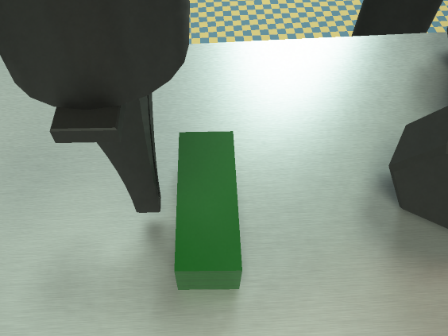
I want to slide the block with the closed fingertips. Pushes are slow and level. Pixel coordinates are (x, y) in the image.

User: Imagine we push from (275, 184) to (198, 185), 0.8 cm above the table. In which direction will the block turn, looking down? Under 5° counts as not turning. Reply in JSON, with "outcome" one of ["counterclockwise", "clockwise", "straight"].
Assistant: {"outcome": "counterclockwise"}
